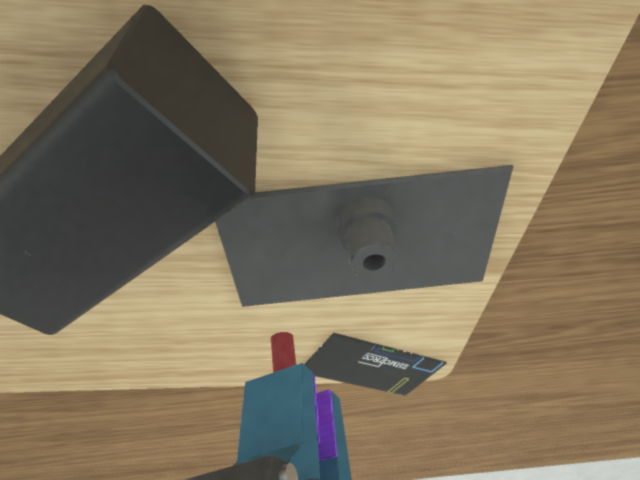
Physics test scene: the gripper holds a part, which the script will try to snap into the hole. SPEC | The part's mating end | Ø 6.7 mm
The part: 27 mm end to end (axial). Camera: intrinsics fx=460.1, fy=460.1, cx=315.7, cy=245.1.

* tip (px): [281, 337]
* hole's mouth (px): [374, 262]
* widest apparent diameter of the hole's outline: 23 px
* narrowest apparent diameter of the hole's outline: 16 px
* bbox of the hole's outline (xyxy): [362, 254, 385, 270]
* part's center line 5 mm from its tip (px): [283, 353]
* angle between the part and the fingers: 8°
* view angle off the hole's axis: 48°
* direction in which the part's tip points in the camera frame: [-0.13, -0.77, 0.62]
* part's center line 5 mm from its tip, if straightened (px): [282, 352]
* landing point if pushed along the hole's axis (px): [281, 292]

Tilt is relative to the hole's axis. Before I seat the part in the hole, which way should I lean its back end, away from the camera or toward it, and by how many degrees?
Toward the camera, by 7 degrees.

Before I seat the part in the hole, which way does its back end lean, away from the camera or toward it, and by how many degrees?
Away from the camera, by 7 degrees.

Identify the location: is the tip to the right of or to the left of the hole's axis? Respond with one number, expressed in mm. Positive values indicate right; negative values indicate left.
-29.9

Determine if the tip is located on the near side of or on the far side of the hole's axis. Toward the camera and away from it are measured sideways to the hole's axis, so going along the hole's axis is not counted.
far side

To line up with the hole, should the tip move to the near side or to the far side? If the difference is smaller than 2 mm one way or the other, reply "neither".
near side
